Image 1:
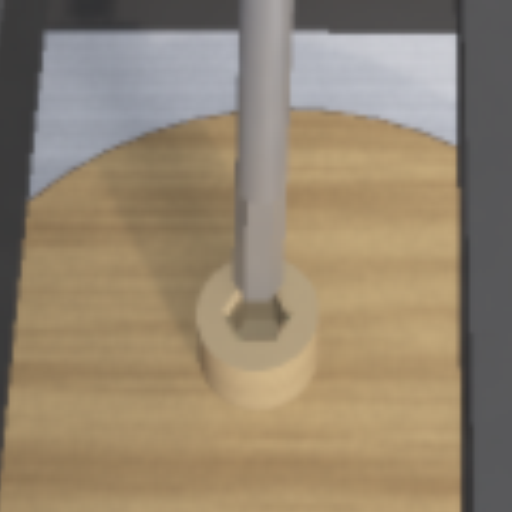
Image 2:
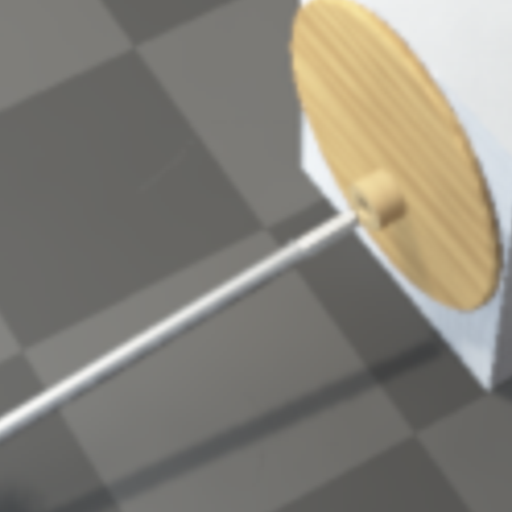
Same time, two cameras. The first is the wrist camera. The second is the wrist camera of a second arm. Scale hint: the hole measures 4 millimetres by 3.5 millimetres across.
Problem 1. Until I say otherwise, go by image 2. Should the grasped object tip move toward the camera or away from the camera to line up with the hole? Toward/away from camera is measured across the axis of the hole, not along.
Toward
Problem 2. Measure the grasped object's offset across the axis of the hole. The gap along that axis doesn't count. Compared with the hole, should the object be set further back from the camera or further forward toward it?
Further forward
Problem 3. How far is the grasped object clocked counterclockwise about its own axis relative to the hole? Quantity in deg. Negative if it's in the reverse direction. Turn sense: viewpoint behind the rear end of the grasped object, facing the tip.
0
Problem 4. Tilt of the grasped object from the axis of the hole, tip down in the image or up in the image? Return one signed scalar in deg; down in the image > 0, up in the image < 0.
-2
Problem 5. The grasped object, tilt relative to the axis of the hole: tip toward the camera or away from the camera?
Toward
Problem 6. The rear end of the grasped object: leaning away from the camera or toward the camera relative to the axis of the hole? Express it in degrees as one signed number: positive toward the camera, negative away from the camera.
-8
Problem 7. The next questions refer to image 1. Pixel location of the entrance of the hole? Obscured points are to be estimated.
(257,312)
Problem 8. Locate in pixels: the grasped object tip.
(257,283)
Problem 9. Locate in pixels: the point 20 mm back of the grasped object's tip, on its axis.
(264,76)
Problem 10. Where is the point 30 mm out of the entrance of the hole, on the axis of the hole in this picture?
(244,49)
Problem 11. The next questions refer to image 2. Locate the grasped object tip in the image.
(355,217)
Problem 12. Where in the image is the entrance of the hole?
(364,208)
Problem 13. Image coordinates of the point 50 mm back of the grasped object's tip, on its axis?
(76,385)
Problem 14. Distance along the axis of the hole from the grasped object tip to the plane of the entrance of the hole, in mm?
1.5 mm
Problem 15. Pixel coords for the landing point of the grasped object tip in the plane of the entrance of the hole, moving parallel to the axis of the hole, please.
(363,212)
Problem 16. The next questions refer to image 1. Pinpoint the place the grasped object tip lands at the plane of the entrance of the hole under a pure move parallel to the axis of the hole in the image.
(258,295)
